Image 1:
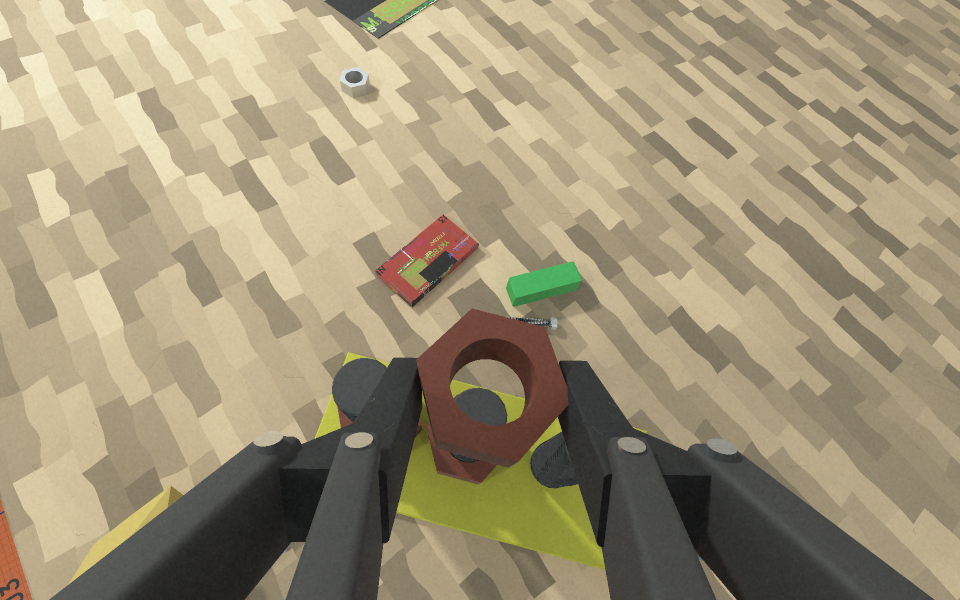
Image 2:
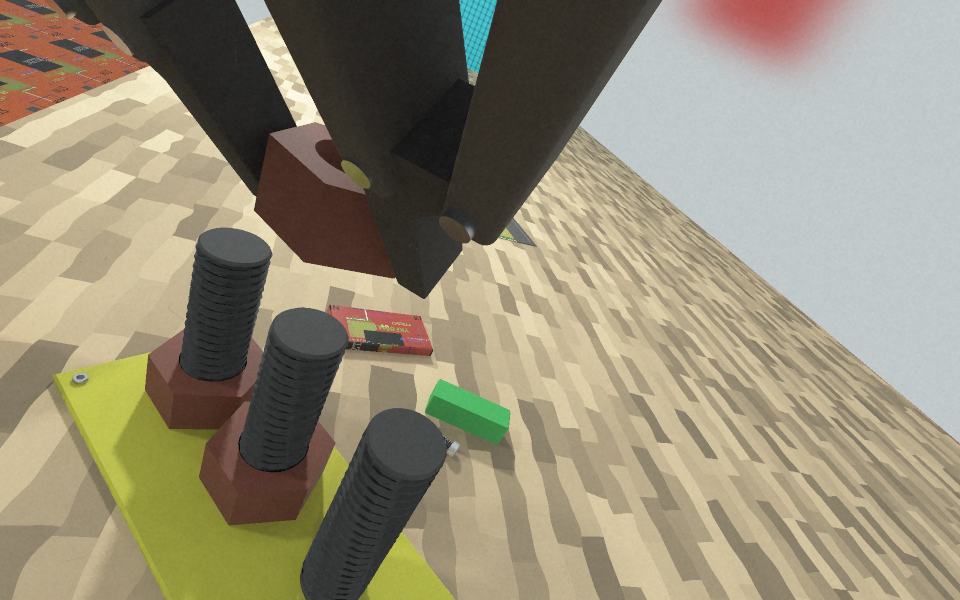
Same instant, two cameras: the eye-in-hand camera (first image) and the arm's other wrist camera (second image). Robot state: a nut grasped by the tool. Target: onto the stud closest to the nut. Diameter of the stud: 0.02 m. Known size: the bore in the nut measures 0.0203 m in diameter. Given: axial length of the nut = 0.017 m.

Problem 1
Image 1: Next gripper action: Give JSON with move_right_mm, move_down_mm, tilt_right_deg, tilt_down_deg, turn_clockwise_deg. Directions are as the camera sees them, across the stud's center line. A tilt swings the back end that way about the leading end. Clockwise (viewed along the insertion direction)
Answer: {"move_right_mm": 0.0, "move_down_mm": -0.1, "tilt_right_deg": 0, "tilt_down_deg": 0, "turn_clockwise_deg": 0}

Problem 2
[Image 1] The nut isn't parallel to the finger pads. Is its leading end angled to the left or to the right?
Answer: left
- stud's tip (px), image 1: (478, 416)
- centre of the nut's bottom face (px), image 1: (486, 396)
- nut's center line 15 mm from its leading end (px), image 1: (492, 382)
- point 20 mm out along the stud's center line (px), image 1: (483, 403)
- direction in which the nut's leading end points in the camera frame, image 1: [-0.08, 0.41, 0.91]
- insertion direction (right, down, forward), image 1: [-0.08, 0.41, 0.91]
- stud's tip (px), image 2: (311, 330)
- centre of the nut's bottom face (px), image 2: (343, 231)
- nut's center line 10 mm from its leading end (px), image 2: (355, 192)
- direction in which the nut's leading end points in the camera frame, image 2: [-0.41, 0.77, 0.48]
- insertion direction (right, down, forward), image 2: [-0.42, 0.77, 0.48]
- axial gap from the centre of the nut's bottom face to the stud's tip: 30.2 mm
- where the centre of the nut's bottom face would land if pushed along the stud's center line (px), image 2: (311, 330)
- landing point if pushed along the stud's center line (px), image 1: (477, 416)
